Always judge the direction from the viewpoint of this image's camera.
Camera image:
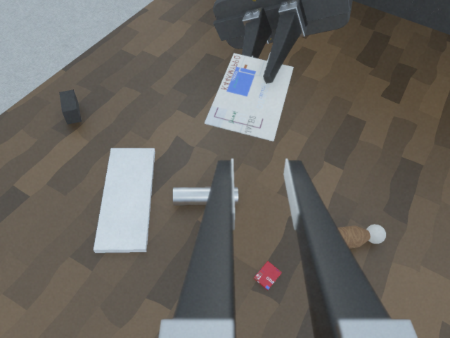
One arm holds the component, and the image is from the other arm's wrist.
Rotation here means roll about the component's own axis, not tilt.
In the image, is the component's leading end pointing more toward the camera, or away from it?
Toward

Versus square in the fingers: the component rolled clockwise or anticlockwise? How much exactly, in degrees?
Clockwise, 27°
